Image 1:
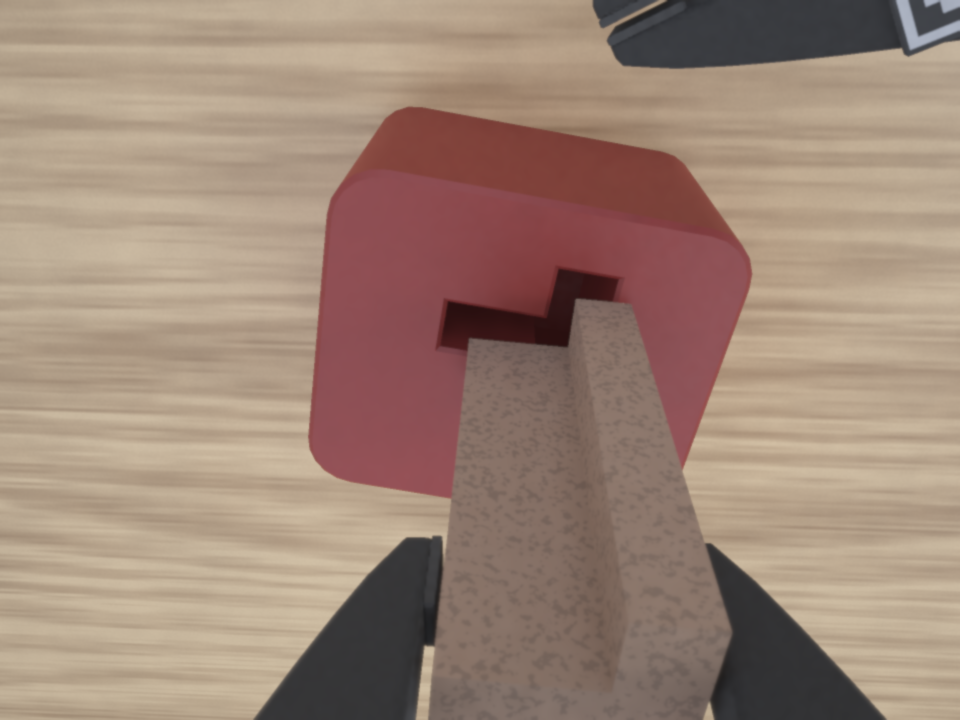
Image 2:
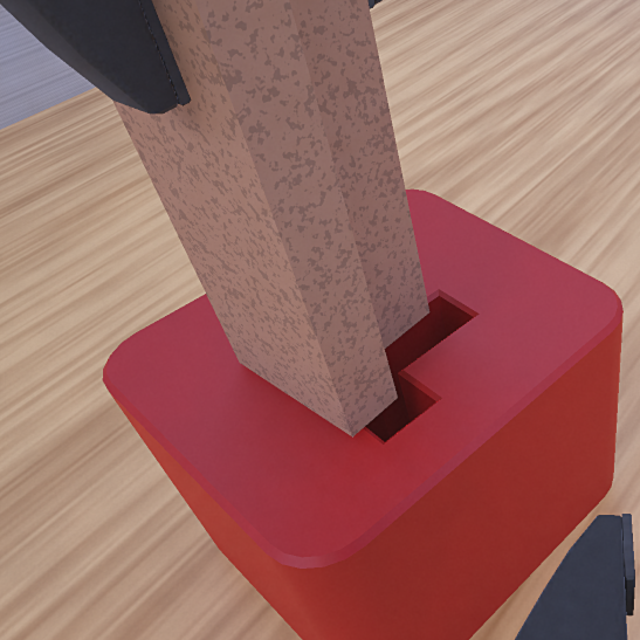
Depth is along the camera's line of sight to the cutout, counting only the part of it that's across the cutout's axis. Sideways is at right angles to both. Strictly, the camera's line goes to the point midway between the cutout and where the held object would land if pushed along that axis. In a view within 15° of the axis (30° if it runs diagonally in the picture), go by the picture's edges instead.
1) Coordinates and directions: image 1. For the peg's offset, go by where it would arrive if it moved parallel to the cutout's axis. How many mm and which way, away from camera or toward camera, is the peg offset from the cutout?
6.7 mm away from the camera.
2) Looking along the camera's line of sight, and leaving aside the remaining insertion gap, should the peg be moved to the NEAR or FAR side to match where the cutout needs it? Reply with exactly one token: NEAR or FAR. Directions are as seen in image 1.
NEAR
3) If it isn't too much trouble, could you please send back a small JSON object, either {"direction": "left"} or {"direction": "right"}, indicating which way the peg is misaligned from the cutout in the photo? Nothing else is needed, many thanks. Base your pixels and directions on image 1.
{"direction": "right"}
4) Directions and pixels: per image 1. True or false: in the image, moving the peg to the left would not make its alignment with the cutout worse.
True
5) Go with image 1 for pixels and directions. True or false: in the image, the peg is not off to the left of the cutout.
True
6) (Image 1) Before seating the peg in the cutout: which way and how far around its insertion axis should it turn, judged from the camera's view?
clockwise 5°
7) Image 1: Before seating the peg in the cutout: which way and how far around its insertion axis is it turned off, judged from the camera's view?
counterclockwise 5°
